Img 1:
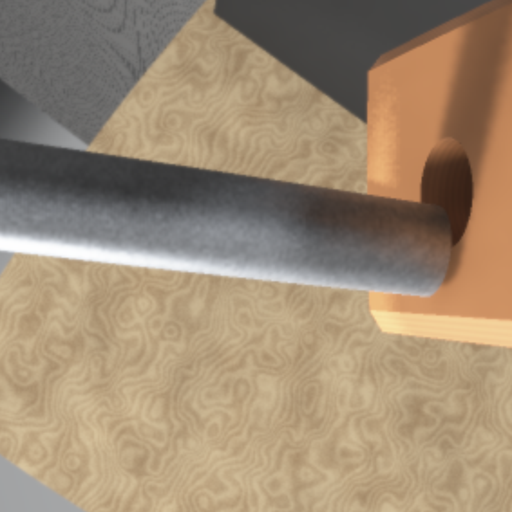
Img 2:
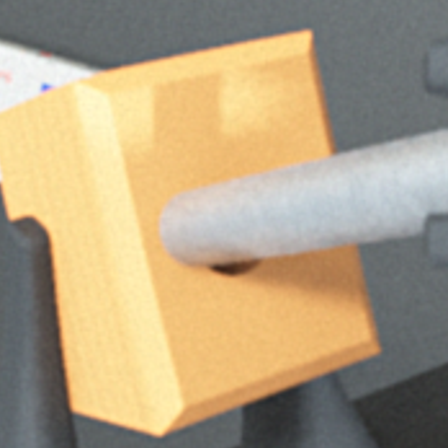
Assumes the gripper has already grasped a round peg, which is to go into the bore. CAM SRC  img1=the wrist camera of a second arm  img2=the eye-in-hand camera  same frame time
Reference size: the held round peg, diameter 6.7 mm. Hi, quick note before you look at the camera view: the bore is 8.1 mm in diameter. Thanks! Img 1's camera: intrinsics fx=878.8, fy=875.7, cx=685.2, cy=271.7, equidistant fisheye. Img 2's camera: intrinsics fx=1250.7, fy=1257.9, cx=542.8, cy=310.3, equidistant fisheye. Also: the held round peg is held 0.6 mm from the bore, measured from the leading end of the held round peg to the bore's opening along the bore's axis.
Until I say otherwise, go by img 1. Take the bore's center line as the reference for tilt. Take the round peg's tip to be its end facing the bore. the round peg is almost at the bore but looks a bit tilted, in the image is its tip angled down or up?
its tip is angled down.
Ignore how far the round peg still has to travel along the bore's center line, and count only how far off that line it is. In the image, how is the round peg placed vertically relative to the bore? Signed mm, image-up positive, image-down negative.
-4.2 mm
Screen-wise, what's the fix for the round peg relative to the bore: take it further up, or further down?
Take it further up on the screen.
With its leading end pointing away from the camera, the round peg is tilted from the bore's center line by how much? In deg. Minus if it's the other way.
-3
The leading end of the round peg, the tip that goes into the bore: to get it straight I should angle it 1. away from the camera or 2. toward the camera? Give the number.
1
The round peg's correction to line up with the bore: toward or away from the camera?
Toward
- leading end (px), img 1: (430,250)
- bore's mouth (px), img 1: (445,193)
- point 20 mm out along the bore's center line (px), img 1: (172,189)
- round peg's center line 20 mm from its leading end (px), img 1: (160,215)
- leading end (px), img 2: (192,229)
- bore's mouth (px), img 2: (232,231)
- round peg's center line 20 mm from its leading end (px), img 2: (329,202)
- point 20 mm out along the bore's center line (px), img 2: (348,224)
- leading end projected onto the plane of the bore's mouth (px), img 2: (189,229)
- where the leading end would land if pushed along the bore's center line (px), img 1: (438,250)
